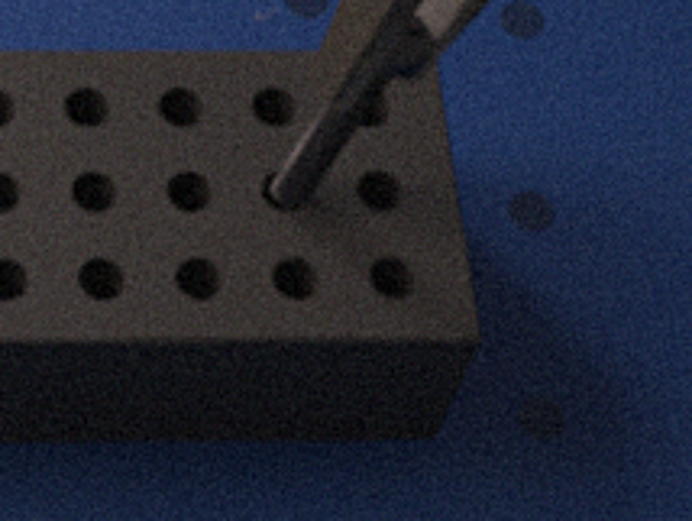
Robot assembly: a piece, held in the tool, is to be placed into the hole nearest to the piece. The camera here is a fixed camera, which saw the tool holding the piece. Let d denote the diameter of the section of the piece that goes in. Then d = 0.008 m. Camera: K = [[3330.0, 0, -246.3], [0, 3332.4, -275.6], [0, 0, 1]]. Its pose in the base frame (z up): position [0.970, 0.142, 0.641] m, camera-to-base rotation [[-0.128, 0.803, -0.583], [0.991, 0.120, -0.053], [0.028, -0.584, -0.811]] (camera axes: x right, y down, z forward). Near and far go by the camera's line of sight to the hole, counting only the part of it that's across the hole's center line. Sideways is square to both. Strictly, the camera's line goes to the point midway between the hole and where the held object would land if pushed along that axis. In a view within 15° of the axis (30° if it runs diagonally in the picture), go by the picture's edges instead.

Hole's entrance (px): (284, 191)
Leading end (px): (289, 193)
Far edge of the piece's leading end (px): (292, 179)
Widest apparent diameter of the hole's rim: 48 px
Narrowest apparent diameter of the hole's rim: 41 px
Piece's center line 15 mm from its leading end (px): (319, 148)
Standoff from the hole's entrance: 1.2 mm
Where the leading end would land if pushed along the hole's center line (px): (288, 196)

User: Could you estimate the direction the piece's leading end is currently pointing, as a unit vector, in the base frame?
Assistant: [0.19, -0.24, -0.95]

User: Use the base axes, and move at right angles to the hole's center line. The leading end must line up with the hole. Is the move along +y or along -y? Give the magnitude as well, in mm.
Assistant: 0.7 mm -y

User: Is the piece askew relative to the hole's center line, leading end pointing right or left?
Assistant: Left

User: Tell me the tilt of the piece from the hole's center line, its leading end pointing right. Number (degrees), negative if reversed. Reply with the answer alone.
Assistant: -10.8

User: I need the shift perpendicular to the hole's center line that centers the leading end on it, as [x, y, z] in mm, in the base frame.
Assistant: [-0.9, -0.7, 0.0]

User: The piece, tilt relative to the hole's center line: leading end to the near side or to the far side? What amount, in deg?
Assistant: 14.3° to the near side

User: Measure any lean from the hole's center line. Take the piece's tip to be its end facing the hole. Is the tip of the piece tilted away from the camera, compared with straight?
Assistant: No
